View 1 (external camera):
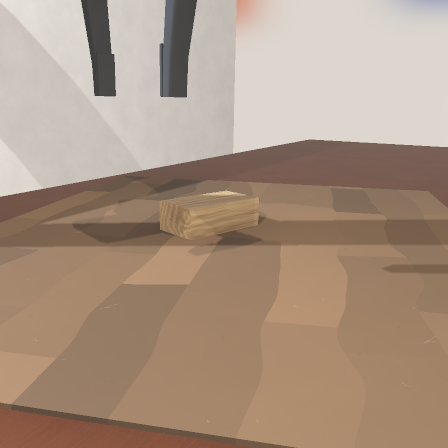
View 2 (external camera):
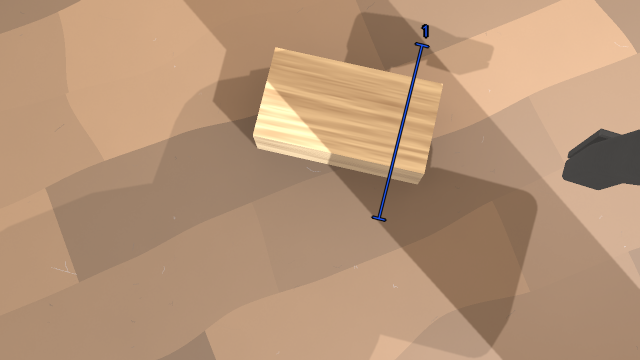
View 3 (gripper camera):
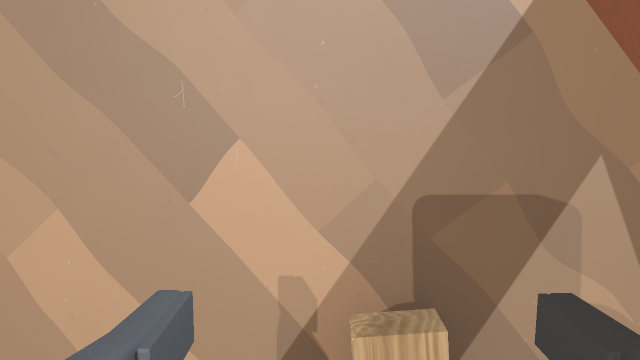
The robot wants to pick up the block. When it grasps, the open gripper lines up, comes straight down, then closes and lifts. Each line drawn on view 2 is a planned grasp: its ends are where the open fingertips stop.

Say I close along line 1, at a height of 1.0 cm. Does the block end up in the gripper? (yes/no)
yes
